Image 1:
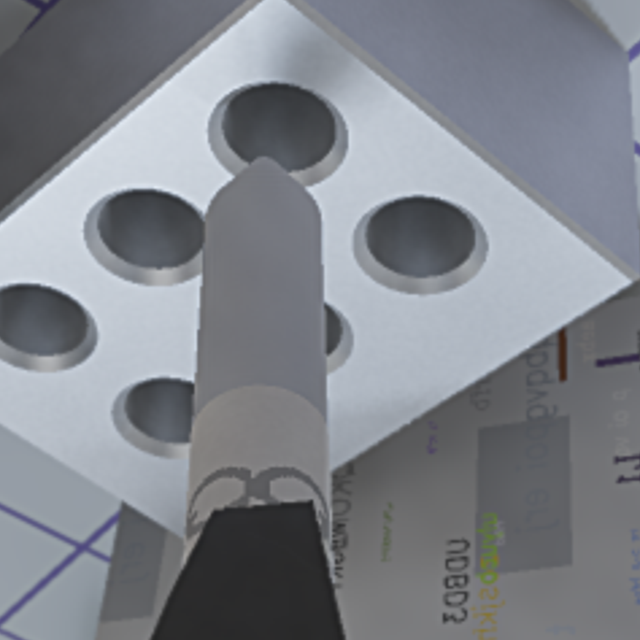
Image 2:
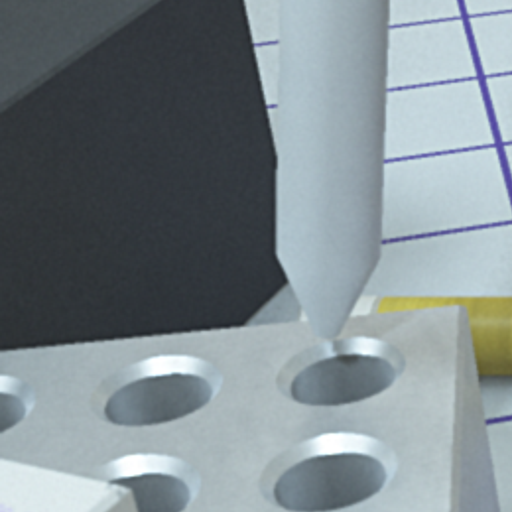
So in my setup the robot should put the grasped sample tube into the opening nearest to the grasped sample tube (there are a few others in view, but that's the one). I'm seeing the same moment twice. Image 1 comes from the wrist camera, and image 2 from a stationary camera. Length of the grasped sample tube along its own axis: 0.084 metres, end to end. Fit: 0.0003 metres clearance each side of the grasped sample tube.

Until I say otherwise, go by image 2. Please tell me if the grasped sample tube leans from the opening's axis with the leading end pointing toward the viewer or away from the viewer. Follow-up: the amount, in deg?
1 degree toward
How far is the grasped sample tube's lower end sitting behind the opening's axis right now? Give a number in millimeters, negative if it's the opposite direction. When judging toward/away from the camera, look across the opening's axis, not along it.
+0.7
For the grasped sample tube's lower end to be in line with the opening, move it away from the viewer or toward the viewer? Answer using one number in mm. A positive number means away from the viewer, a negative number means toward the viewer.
-0.7
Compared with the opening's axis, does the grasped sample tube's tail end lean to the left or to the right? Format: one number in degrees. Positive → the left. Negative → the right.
-11
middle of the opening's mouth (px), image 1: (277, 137)
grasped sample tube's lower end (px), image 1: (264, 169)
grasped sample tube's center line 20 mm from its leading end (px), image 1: (262, 285)
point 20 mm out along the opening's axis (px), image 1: (257, 277)
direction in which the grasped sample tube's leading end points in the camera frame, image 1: [0.00, -0.57, 0.82]
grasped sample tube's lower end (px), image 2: (327, 333)
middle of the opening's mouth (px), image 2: (341, 371)
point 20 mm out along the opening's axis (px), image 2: (308, 211)
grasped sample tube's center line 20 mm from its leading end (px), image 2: (331, 165)
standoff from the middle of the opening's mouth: 4.7 mm
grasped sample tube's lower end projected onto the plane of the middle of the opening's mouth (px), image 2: (334, 369)
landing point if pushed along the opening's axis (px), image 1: (268, 137)
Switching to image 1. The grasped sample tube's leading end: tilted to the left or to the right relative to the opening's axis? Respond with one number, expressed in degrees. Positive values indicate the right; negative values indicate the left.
-4
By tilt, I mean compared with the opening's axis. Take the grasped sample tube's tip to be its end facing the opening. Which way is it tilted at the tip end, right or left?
left
